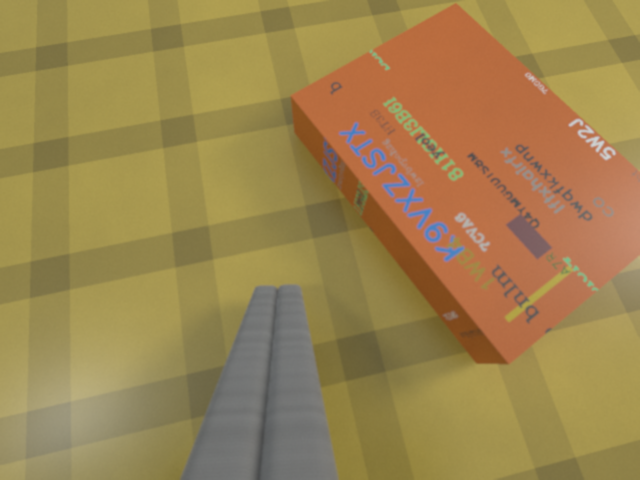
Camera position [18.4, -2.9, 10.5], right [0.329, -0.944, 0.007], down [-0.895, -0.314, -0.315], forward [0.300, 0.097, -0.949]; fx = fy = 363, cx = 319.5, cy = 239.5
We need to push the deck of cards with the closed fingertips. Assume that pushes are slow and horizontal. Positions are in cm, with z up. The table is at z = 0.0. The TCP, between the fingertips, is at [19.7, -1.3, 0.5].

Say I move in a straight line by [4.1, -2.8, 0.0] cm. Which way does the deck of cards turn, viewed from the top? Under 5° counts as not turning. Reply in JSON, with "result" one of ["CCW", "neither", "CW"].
{"result": "neither"}

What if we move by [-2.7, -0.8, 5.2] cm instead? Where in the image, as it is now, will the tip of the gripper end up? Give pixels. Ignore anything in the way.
[213, 458]
